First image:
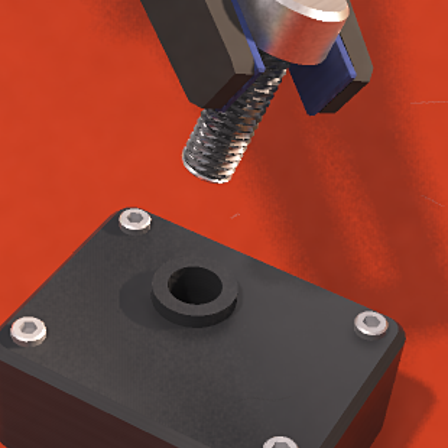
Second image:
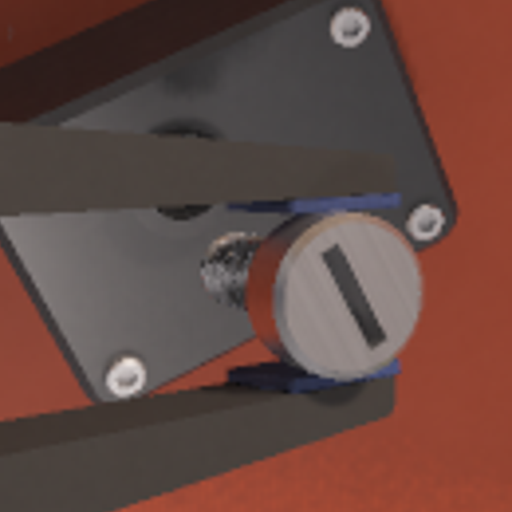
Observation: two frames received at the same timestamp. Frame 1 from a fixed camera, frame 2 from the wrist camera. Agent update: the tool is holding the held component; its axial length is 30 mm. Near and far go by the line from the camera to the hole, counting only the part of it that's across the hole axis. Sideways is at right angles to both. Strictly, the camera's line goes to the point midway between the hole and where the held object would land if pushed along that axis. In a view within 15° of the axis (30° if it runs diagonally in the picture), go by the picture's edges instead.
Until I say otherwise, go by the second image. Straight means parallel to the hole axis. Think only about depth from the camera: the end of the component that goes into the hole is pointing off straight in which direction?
Away from the camera

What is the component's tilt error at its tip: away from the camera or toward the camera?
The tip is off by 14° away from the camera.

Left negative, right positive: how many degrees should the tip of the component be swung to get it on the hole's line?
15°

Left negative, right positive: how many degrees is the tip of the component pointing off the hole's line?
-15°
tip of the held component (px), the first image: [205, 167]
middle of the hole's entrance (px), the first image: [195, 285]
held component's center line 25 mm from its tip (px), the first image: [282, 15]
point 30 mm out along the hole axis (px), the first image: [208, 127]
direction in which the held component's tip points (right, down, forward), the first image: [-0.41, 0.68, 0.61]
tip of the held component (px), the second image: [233, 268]
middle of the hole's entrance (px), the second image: [185, 188]
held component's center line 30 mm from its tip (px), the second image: [354, 297]
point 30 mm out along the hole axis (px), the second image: [252, 298]
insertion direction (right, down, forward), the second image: [-0.42, -0.34, 0.84]
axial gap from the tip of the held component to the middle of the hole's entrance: 23 mm
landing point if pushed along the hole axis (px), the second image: [184, 187]
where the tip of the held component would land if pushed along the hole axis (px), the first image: [195, 284]

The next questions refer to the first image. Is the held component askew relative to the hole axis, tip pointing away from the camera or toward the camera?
toward

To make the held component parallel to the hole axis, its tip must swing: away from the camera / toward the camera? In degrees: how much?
away, 8°
